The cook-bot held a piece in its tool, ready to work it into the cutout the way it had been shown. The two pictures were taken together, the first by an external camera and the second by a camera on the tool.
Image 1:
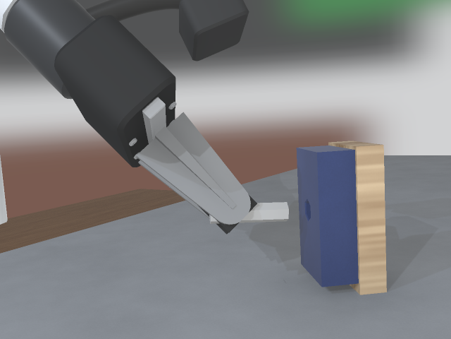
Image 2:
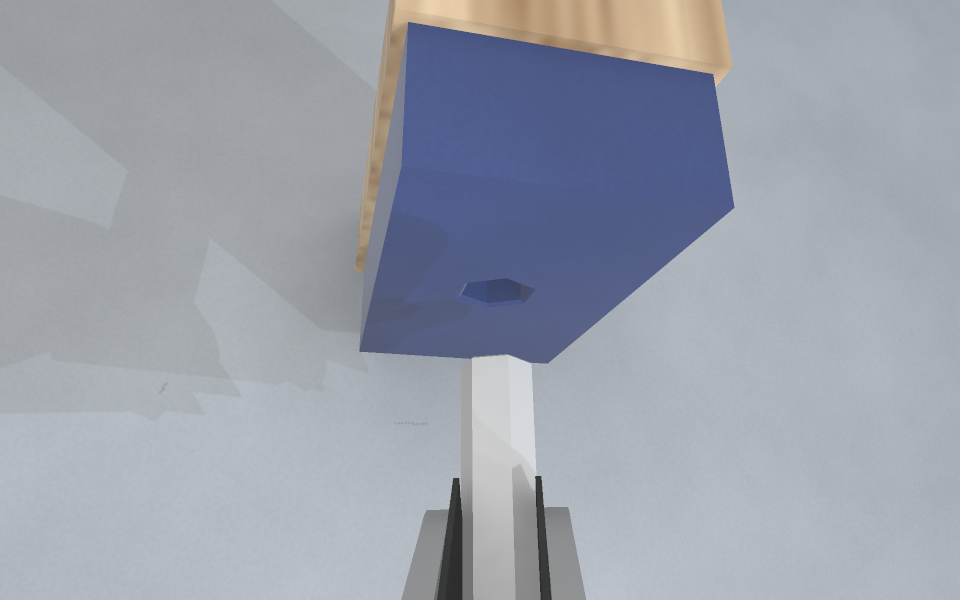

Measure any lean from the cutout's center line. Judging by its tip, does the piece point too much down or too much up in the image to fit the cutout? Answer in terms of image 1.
down
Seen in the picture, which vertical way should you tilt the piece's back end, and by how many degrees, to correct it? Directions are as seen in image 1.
Down, 3°
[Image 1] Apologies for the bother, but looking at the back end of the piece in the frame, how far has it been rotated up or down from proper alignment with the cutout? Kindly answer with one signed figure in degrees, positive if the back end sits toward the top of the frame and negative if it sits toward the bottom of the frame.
+3°
